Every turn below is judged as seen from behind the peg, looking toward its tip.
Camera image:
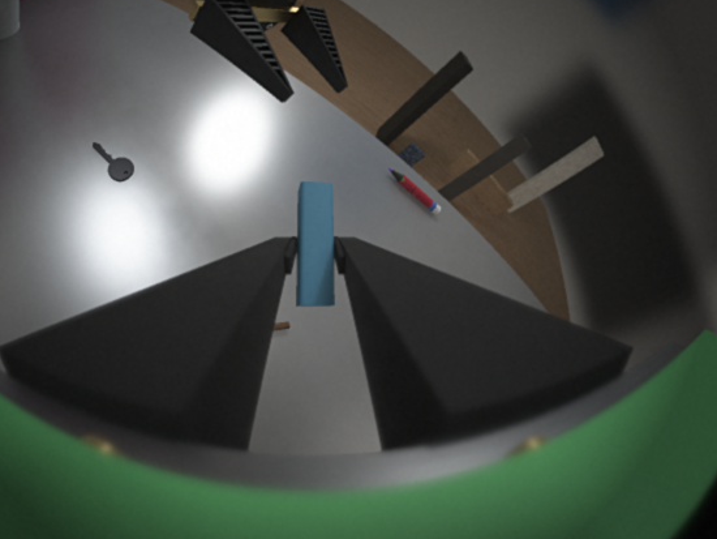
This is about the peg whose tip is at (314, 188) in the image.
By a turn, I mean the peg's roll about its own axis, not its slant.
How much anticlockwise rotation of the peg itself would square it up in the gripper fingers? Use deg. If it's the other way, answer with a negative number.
9
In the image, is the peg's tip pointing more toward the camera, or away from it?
away
